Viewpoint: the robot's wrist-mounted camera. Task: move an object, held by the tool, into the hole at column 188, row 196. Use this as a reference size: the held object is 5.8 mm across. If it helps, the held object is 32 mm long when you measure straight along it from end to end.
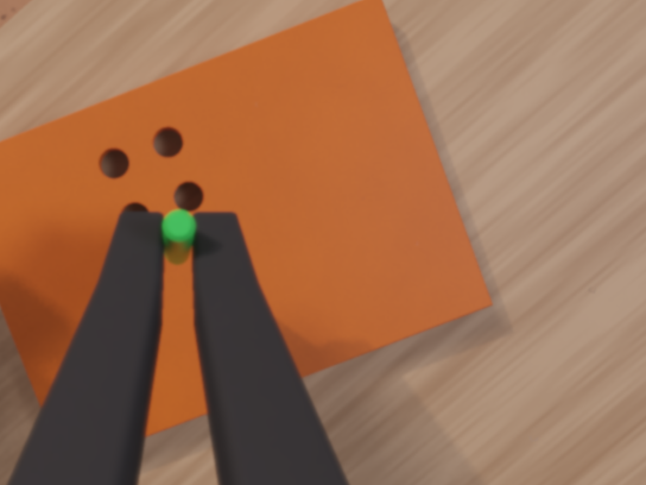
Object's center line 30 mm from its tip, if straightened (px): [177, 262]
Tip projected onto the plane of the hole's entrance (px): [177, 249]
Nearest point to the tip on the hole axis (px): [189, 194]
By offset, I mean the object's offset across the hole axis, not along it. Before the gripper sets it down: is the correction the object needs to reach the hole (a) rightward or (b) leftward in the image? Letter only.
a
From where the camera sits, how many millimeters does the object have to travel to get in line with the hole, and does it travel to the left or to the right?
3 mm, to the right
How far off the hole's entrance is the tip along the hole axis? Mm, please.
Can't tell exactly when looking along the axis: probably 0 to 17 mm. A look from the side would settle it.
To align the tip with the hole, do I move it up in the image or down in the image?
Up
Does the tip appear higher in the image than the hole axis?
No
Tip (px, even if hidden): [177, 253]
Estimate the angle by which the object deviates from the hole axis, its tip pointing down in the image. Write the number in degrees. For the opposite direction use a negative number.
12
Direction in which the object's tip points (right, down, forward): [-0.01, 0.16, 0.99]
